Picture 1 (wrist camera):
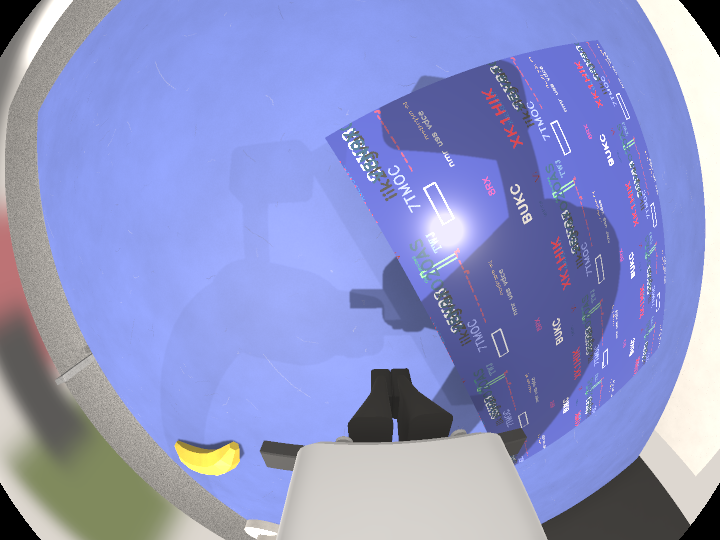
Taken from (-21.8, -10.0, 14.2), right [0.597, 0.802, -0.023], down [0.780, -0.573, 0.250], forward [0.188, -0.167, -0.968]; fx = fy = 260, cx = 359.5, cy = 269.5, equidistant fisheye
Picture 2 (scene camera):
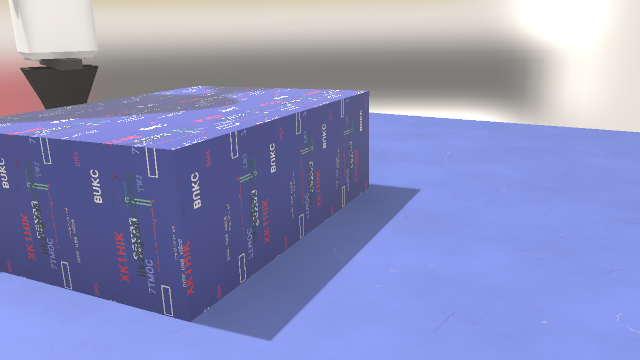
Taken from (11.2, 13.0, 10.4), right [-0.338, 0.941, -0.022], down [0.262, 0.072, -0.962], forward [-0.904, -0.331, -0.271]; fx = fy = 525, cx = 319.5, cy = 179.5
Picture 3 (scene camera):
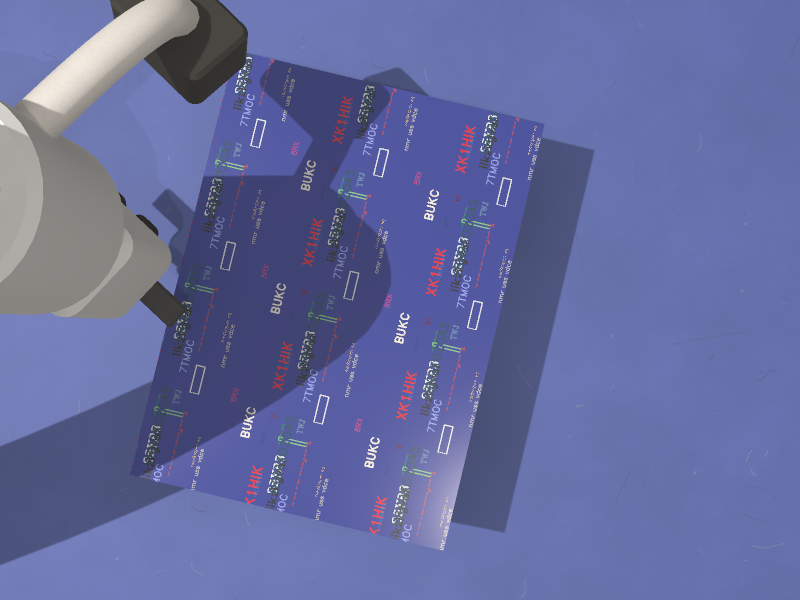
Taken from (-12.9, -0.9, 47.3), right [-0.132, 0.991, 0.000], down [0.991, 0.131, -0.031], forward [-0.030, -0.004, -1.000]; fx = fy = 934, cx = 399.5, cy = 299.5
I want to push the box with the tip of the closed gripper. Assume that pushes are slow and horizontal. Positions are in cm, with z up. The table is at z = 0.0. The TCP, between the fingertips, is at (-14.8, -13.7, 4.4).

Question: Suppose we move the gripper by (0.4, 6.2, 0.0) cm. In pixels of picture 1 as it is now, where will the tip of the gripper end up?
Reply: (506, 312)

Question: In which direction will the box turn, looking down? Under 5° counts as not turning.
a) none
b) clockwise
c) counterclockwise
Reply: a
